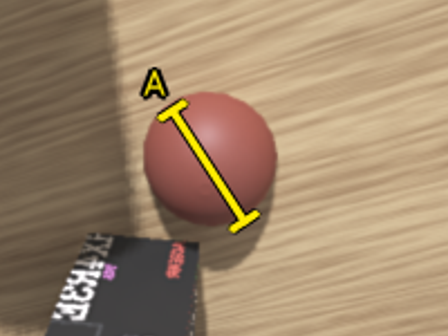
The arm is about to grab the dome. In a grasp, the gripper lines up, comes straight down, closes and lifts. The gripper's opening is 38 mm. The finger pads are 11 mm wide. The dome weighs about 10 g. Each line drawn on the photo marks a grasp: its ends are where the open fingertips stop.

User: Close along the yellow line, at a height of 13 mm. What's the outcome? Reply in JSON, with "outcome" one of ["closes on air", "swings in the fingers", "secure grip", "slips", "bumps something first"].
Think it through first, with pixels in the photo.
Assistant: Open fingertips: [172, 110] and [244, 221]
Way in: clear.
The fingers overlap it by 7 mm from their tips.
They meet a corner or a slope.
That's too steep for friction to hold.
Answer: {"outcome": "slips"}
